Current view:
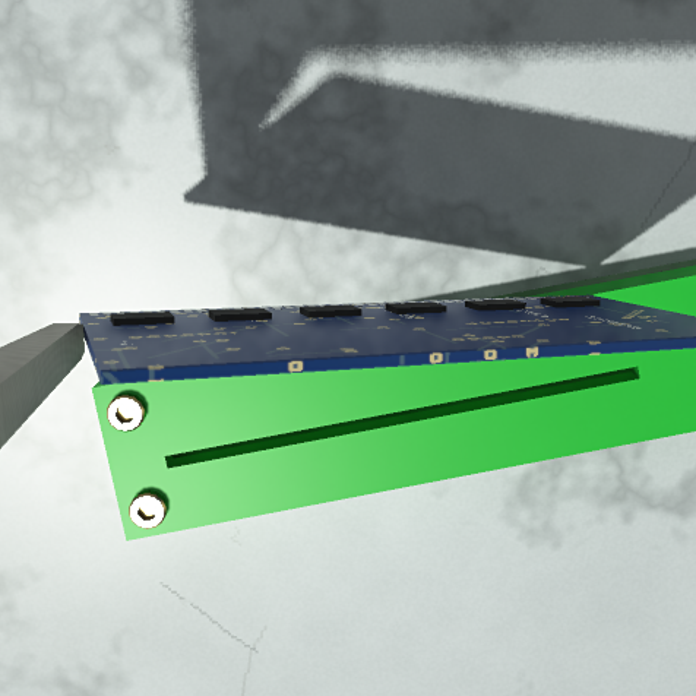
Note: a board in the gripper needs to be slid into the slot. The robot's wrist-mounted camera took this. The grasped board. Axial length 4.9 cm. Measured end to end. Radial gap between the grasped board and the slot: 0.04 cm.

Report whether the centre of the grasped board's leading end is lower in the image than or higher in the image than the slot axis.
Higher
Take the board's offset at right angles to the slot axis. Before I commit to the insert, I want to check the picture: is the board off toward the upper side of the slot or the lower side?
It's off toward the upper side in the picture.
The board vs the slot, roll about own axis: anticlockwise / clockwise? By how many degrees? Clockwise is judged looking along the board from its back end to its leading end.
Clockwise, 11°
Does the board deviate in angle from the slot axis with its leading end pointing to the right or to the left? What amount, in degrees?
Left, 18°
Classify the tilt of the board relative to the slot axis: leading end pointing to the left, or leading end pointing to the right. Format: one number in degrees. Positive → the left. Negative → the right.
18
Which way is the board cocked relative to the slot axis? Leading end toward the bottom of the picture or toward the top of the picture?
Down
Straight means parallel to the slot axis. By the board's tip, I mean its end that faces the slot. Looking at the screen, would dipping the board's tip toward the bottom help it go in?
No
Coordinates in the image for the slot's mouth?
x=404, y=417
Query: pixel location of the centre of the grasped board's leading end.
x=358, y=307
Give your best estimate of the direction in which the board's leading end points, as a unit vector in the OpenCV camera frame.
[-0.37, -0.08, 0.93]
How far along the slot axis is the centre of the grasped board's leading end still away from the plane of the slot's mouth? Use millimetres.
15.4 mm
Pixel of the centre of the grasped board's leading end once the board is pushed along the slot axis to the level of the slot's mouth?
x=358, y=293
